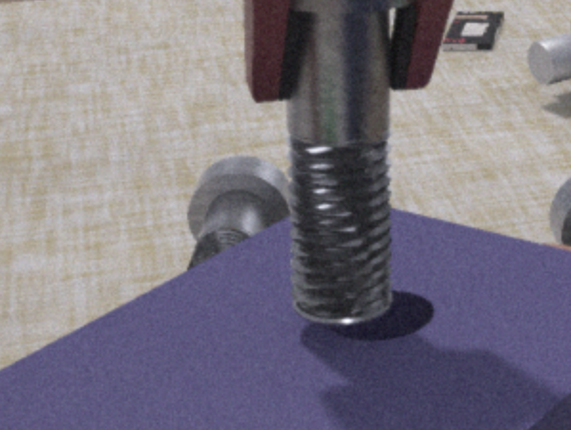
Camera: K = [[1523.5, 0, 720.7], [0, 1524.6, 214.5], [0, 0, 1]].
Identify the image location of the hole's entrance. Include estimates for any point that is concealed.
[380, 315]

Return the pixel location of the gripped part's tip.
[342, 306]

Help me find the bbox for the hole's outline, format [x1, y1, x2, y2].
[326, 290, 434, 340]

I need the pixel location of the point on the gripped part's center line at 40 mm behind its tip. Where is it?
[337, 68]

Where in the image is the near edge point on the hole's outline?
[383, 340]

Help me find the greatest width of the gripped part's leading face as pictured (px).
92 px

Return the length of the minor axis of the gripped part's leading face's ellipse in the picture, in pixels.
39 px

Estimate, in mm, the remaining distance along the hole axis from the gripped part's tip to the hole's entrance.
3.8 mm

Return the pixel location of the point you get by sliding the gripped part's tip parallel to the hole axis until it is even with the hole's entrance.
[344, 327]

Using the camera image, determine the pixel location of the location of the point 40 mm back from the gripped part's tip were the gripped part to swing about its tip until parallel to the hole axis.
[318, 70]

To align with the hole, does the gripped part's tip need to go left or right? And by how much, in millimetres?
right, 6.0 mm

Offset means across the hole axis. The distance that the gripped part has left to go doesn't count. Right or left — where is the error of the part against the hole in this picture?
Left

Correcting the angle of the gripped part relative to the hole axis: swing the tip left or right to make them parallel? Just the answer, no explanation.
right

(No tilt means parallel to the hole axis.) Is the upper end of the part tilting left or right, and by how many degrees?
Right, 4 degrees

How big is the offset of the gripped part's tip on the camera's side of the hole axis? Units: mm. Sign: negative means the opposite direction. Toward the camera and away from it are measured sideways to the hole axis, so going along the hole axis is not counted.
3.0

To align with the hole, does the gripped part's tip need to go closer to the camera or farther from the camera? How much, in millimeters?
farther, 3.0 mm
